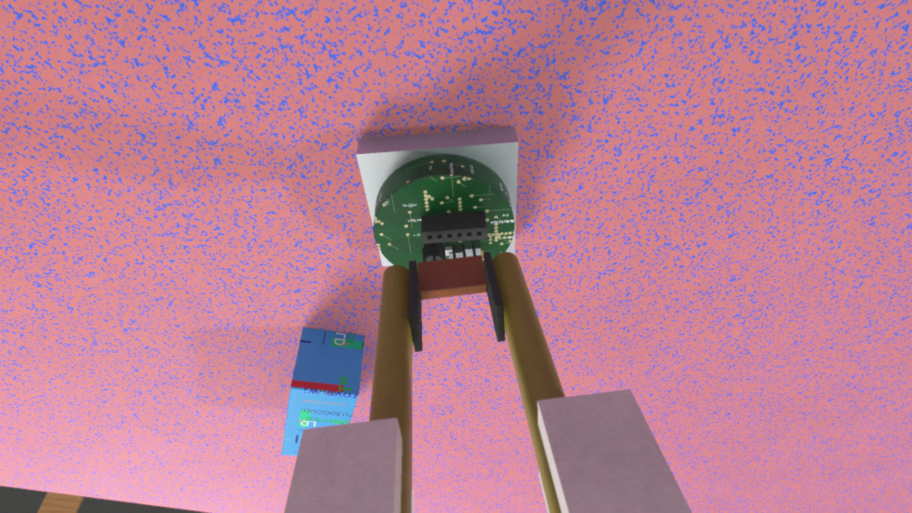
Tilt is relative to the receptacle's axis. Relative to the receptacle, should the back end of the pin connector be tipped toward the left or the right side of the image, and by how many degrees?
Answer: Toward the left side, 3 degrees
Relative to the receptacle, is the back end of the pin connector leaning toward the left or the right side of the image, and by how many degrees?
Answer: Toward the right side, 3 degrees
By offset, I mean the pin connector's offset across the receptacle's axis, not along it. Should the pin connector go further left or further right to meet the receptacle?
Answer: right
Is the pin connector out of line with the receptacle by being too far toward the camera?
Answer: No
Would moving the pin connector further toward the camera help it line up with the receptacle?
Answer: Yes
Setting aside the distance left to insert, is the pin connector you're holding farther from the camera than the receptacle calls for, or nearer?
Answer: Farther
